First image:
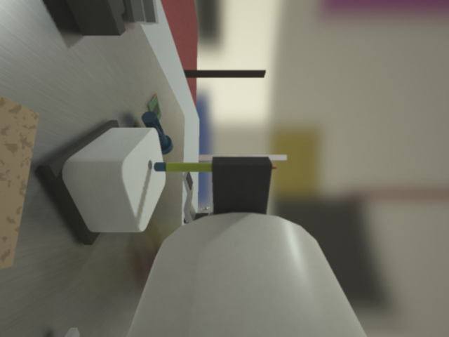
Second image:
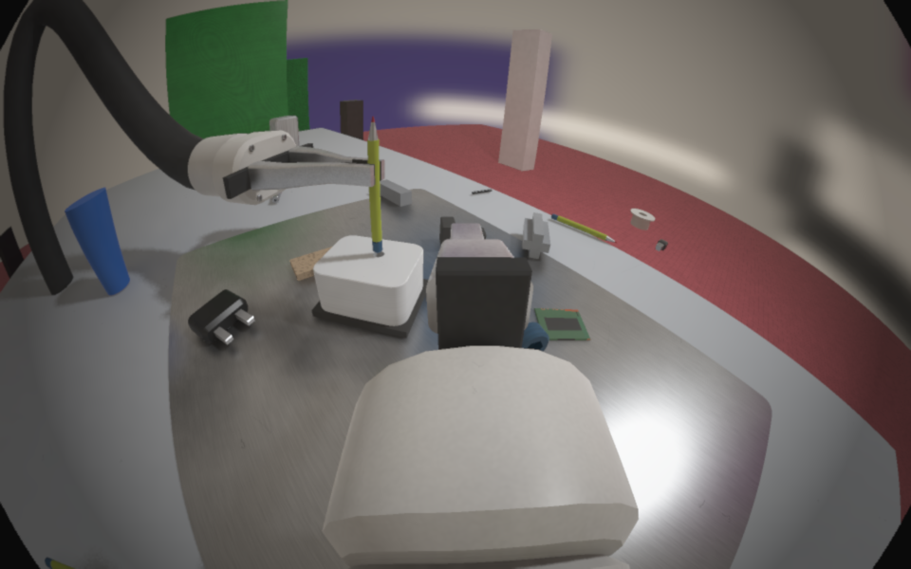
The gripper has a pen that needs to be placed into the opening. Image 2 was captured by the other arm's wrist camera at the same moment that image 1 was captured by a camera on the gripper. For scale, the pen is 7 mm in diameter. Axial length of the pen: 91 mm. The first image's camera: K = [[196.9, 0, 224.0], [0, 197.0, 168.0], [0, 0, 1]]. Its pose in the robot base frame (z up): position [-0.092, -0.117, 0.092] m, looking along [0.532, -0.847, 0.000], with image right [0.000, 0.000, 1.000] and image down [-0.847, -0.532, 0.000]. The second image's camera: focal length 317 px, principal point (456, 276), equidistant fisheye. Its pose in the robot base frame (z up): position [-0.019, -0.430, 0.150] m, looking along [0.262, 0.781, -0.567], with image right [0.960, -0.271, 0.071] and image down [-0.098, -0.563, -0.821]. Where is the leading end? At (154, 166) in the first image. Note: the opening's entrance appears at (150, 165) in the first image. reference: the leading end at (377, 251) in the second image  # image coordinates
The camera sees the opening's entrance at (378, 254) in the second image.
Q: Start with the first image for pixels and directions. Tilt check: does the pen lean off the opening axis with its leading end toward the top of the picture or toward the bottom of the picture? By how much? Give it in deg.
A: up, 0.5°
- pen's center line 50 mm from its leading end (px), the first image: (222, 167)
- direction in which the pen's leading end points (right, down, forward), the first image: [-1.00, -0.01, -0.01]
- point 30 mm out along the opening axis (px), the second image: (376, 214)
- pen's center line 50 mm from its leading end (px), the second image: (374, 181)
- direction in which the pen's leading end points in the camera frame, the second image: [-0.07, 0.81, 0.58]
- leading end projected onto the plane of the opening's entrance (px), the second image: (378, 255)
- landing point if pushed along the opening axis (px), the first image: (150, 166)
